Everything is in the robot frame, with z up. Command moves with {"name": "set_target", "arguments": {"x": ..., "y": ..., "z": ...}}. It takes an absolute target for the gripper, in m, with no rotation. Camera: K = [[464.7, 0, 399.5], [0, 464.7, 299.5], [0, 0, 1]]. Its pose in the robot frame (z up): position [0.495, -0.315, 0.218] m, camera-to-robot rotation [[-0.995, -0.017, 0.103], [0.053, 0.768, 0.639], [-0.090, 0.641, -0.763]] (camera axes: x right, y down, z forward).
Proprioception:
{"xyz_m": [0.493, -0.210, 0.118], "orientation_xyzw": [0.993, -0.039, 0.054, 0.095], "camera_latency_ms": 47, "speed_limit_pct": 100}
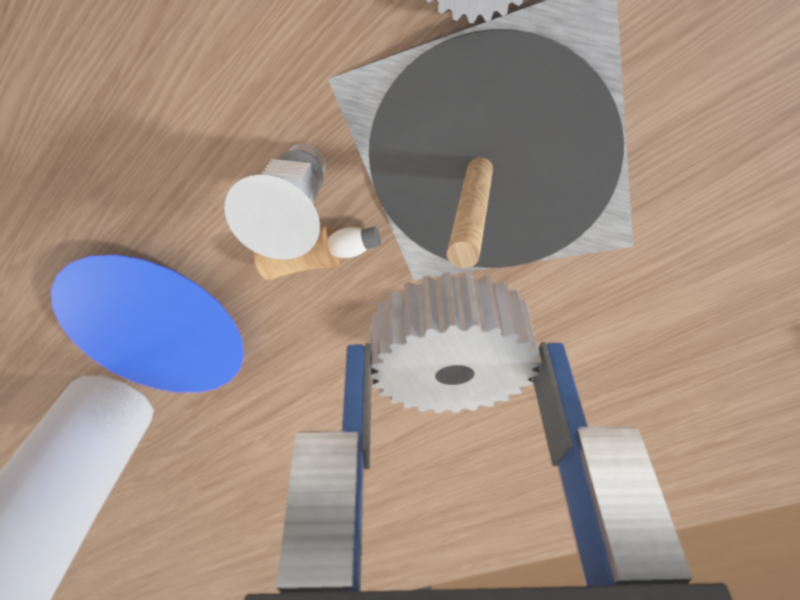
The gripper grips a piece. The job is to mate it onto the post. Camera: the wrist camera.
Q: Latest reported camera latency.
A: 47 ms
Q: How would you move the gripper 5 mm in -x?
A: {"name": "set_target", "arguments": {"x": 0.488, "y": -0.210, "z": 0.118}}
